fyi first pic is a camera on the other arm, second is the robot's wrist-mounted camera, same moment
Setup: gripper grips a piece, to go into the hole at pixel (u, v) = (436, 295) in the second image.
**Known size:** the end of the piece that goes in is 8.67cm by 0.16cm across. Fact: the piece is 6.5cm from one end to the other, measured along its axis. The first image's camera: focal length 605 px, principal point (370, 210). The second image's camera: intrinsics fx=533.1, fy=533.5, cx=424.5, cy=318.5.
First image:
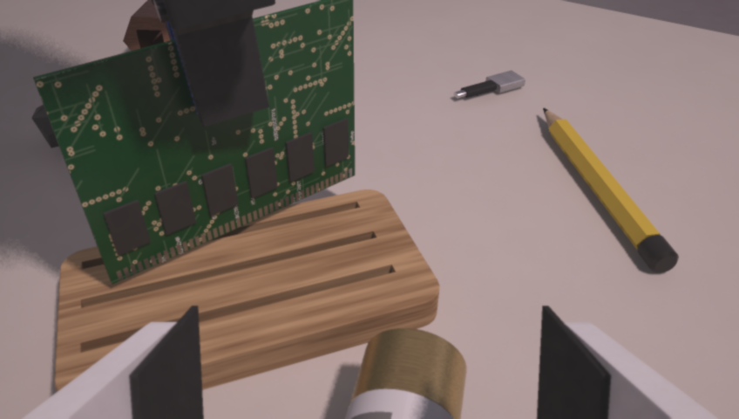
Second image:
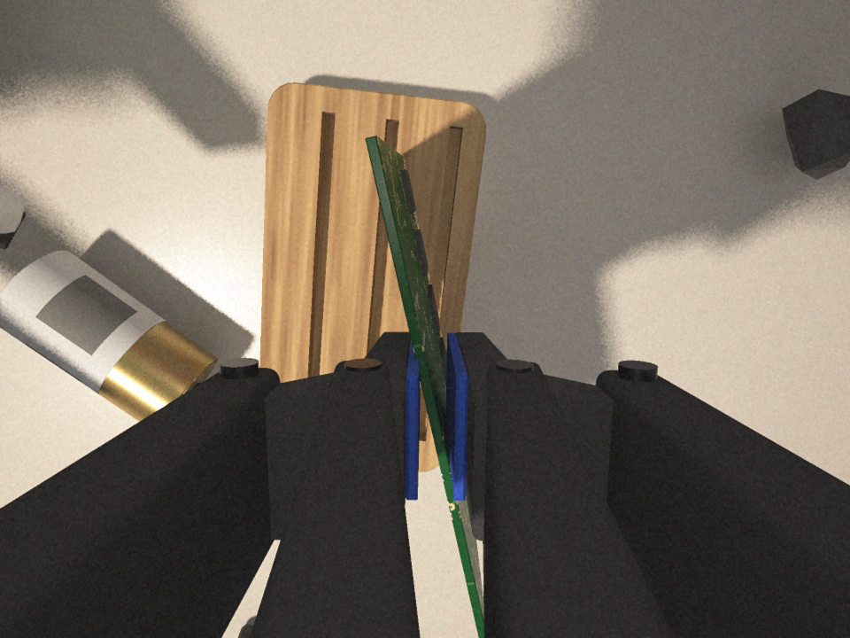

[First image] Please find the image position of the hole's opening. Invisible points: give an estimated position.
(228, 233)
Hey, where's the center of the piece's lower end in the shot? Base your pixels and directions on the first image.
(245, 223)
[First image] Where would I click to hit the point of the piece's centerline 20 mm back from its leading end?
(237, 172)
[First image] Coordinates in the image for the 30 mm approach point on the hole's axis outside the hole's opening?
(213, 155)
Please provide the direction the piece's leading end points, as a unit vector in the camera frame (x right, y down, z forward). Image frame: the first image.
[-0.01, 0.77, 0.64]
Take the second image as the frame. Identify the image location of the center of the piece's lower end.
(434, 318)
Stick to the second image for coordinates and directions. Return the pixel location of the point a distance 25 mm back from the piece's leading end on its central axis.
(434, 345)
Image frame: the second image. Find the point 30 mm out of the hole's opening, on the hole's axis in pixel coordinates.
(438, 324)
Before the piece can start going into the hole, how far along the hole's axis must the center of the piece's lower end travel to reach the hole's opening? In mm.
2.6 mm
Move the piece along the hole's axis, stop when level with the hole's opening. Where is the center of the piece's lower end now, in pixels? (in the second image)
(434, 316)
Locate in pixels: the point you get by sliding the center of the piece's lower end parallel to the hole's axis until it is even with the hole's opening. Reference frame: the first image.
(246, 229)
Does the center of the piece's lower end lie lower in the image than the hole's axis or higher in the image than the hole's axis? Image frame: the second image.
lower
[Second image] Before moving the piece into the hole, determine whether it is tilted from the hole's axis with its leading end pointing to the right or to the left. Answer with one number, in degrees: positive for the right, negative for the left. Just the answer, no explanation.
0
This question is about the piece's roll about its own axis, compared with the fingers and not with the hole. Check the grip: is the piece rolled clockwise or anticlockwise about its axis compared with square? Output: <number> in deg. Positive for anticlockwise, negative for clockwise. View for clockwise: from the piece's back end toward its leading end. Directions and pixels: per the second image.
12
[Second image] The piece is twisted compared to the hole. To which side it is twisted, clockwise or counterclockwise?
Counterclockwise
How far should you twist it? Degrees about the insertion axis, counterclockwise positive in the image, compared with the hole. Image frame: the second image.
-18
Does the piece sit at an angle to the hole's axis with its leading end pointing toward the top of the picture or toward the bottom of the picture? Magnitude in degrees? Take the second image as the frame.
0°
